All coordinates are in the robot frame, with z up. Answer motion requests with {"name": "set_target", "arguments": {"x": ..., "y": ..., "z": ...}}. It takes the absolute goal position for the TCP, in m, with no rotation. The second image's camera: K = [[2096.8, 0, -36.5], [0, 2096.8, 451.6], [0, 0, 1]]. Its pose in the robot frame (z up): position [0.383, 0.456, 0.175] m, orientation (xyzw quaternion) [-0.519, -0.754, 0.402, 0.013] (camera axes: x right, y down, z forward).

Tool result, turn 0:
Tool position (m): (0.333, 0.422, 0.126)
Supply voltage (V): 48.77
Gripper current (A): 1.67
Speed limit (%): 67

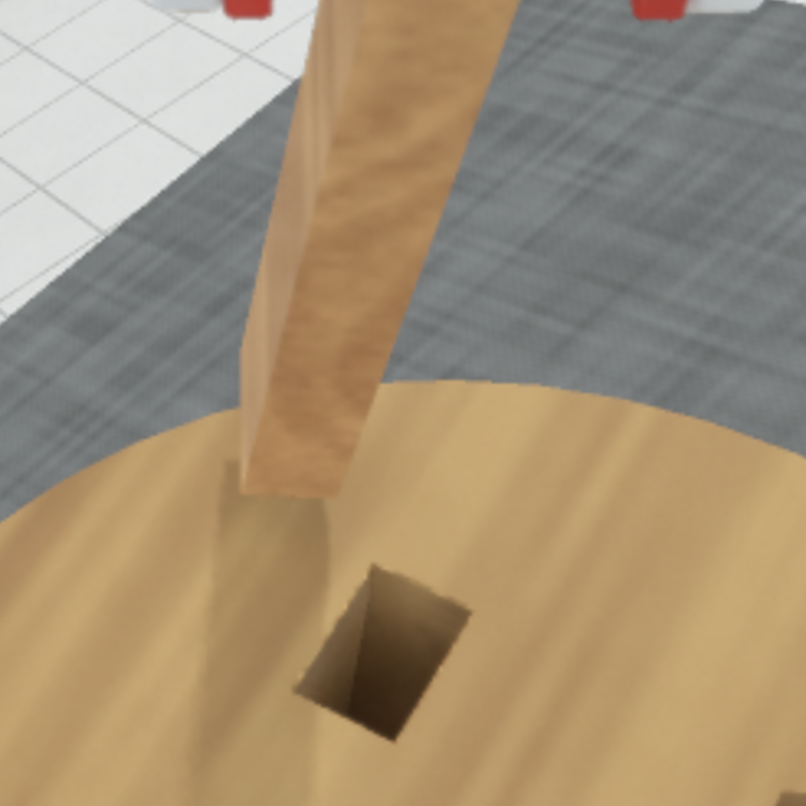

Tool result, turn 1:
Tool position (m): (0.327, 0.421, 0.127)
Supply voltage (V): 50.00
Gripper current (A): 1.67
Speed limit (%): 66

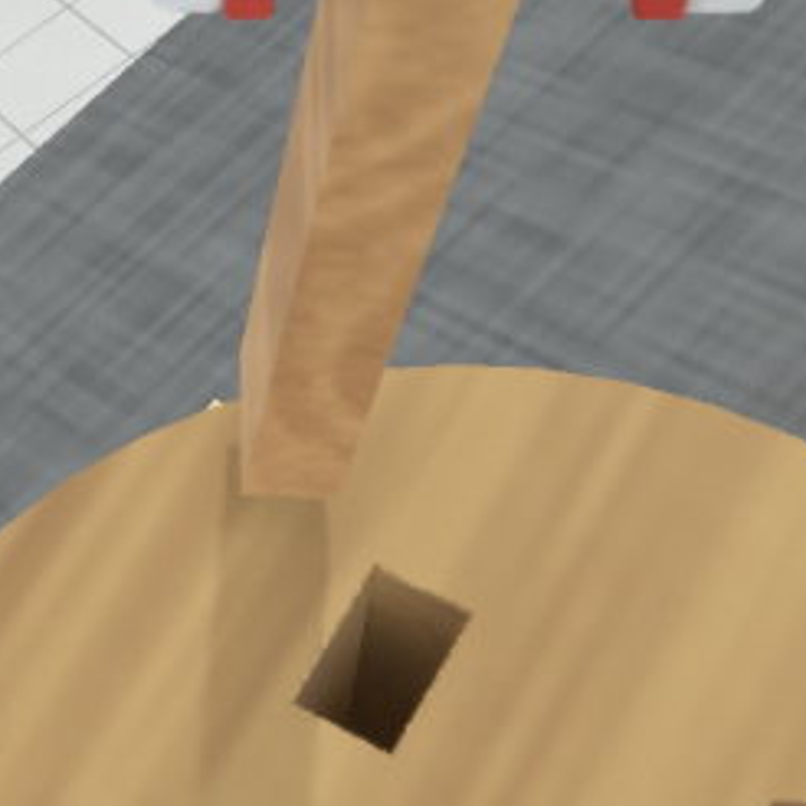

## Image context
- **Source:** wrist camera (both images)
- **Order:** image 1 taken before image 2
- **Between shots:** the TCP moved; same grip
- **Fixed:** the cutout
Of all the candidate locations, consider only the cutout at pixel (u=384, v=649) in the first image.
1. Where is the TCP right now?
(0.327, 0.421, 0.127)
